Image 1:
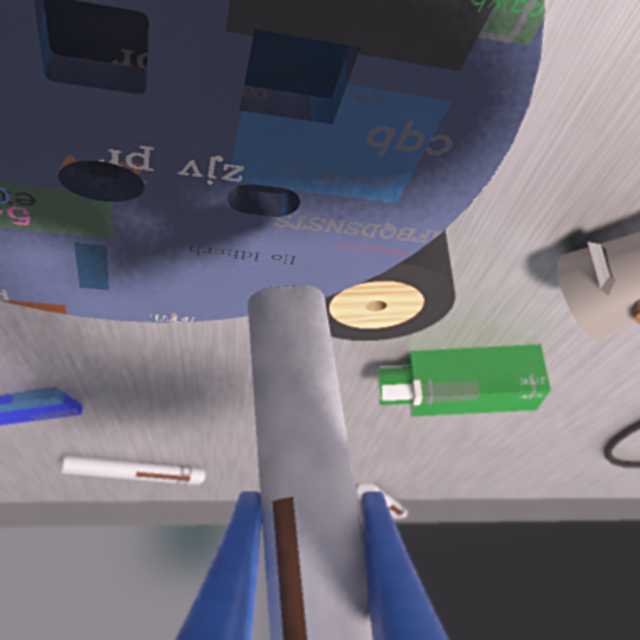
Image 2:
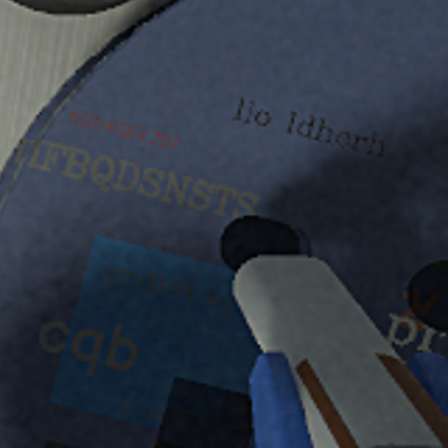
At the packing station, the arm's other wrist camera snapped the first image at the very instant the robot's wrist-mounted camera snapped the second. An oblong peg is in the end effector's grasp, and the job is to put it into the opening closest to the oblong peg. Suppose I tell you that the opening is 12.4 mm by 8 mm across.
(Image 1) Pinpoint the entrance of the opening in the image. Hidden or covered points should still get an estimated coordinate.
(264, 201)

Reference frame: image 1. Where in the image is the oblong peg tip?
(285, 300)

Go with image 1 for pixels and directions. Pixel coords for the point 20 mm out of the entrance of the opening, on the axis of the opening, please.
(264, 303)

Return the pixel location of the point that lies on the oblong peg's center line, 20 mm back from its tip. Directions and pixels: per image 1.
(298, 411)

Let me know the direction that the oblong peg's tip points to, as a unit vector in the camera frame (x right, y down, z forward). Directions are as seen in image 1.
[-0.11, -0.78, 0.61]

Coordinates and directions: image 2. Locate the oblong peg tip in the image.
(283, 284)

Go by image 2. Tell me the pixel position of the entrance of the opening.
(265, 249)

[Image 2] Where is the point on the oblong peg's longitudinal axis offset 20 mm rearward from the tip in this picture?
(319, 340)

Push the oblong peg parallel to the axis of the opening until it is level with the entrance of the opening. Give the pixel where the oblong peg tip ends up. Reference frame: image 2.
(239, 267)

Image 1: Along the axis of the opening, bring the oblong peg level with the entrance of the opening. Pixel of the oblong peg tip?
(283, 191)

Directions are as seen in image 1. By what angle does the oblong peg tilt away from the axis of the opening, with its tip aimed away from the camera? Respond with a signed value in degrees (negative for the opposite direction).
11.1

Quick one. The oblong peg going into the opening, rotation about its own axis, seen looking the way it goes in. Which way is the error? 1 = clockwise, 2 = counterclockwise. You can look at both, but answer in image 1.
2

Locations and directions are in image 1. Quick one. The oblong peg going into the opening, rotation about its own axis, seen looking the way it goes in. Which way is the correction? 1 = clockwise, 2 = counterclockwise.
1

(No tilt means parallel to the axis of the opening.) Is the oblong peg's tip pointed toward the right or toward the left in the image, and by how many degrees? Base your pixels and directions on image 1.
Toward the left, 3.7°

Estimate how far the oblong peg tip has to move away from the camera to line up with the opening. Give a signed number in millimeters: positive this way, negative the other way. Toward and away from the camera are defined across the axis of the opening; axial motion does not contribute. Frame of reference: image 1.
2.6

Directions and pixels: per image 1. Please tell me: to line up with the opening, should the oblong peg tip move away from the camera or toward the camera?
Away
